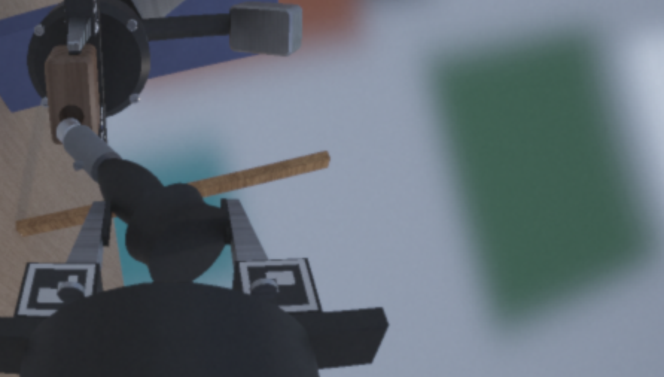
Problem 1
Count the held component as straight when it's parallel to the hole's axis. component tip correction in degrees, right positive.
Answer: 31
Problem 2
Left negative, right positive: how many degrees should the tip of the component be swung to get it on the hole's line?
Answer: 31°
